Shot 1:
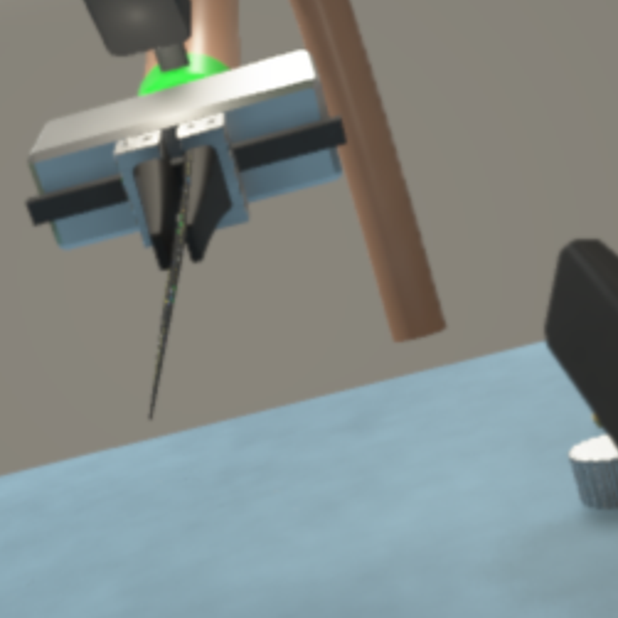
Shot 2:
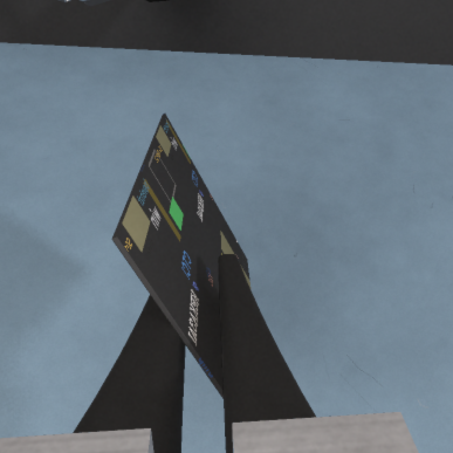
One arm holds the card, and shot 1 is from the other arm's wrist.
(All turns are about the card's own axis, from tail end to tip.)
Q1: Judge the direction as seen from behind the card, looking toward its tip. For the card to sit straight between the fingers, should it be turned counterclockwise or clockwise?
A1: Clockwise
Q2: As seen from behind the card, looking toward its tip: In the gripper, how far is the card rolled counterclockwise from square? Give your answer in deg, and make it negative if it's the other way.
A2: 26
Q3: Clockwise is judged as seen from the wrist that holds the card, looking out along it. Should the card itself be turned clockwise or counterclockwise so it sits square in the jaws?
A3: Clockwise
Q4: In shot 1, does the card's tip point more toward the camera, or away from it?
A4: Toward
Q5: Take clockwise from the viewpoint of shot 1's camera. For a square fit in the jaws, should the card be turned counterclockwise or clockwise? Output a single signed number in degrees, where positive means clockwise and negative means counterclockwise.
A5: -26
